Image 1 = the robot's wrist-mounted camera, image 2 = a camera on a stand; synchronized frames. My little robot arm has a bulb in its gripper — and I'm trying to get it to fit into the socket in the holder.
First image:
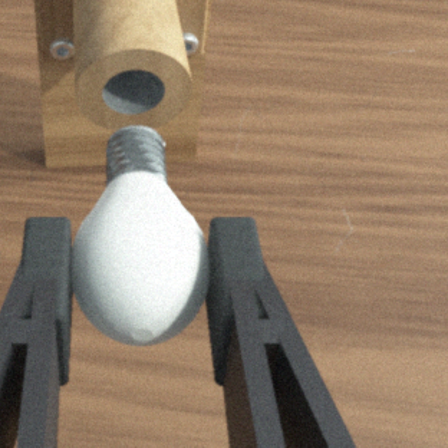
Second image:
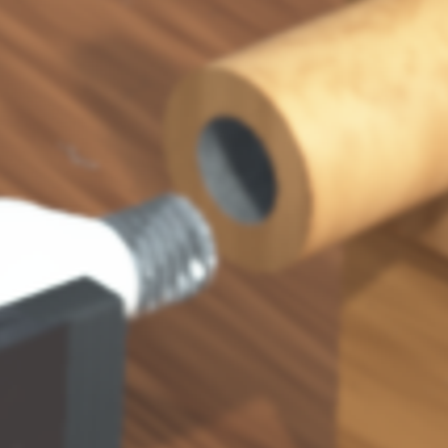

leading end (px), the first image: x=135, y=144
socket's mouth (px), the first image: x=133, y=92
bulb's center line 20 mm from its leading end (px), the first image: x=138, y=232
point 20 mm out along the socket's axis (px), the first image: x=142, y=173
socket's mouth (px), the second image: x=237, y=169
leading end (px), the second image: x=183, y=243
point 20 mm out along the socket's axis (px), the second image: x=104, y=229
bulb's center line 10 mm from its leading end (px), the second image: x=113, y=269
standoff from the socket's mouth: 7.9 mm
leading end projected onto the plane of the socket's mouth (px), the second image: x=234, y=220
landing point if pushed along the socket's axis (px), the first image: x=132, y=114
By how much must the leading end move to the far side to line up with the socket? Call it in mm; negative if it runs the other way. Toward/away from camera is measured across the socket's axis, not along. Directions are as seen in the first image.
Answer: -6.5
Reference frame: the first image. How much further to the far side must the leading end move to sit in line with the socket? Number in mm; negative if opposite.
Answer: -6.5
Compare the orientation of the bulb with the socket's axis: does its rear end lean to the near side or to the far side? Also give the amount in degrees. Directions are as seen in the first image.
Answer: 3° to the near side
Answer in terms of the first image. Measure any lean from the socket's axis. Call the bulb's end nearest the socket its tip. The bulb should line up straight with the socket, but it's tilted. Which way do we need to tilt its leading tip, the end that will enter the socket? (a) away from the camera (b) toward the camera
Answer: b
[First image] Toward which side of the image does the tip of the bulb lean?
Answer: Right
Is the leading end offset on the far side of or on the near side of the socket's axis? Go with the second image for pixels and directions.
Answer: far side
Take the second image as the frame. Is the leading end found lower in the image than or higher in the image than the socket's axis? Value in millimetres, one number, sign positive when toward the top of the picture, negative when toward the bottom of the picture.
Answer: -5.0
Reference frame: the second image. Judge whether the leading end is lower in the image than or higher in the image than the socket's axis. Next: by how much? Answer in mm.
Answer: 5.0 mm lower
